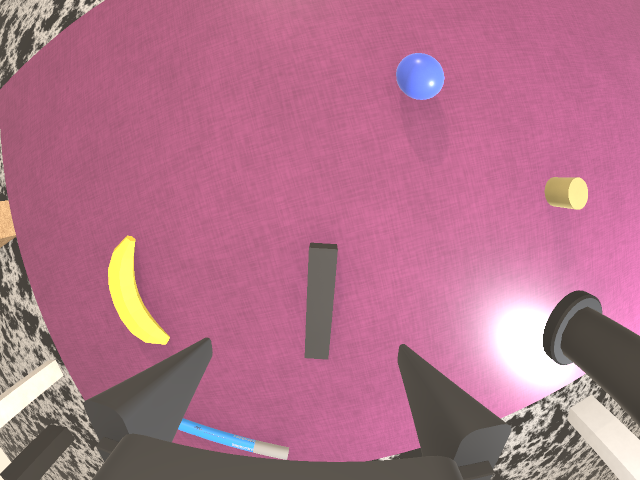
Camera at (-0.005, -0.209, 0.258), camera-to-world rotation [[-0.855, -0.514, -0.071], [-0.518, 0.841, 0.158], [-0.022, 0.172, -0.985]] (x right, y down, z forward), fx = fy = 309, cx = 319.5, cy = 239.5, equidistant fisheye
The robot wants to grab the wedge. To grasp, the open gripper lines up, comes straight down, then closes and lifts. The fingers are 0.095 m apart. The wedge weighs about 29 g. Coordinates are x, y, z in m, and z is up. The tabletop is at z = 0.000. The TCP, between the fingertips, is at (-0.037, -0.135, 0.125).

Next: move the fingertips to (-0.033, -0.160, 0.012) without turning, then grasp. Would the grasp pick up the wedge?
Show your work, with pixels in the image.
Open fingertips: (267, 255) and (382, 257)
Their height above the table: 0.012 m
Way in: clear.
The fingers overlap it by 0.010 m from their tips.
Width at the pads: 0.023 m
Once gripped, the pads press on it head-on.
Weight: about 29 g
Center of mass: (320, 292), 0.033 m horizontally from the middle of where it's gripped
The pads can hold that.
Answer: Yes.
